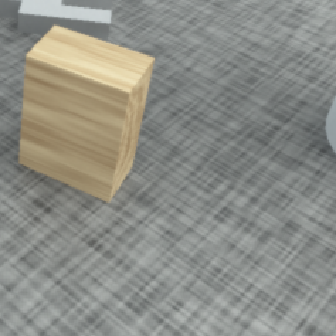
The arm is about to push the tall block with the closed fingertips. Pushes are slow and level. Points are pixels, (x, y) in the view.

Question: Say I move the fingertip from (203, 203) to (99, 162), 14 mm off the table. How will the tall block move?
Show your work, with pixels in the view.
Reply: In the view, it goes mostly left.
The center of mass is at (82, 114). Projected to the push's height, it's at (78, 142).
The push's line passes below the center of mass.
Pushing left, below the center of mass, turns it clockwise.
Answer: It slides, and turns clockwise by about 10° (seen from above).
